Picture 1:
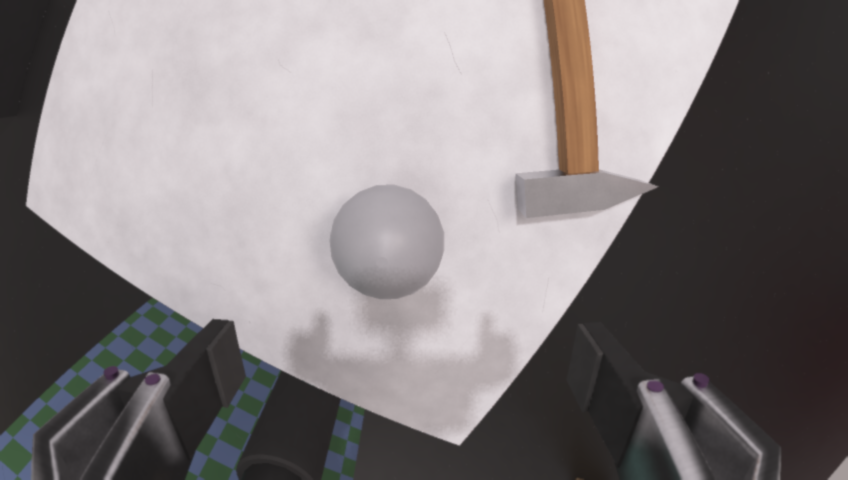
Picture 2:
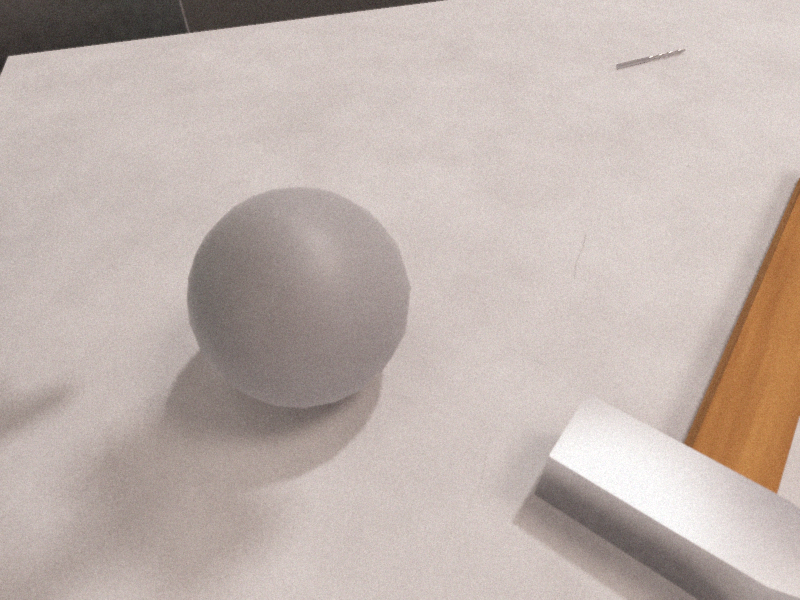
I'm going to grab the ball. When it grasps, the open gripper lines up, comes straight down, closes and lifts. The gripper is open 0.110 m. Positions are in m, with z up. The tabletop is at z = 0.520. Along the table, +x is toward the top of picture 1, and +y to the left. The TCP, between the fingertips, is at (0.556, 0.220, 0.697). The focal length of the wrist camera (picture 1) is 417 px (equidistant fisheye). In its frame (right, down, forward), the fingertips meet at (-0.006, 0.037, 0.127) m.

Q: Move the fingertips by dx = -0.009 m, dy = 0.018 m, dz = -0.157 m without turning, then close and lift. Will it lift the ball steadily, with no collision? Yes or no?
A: Yes
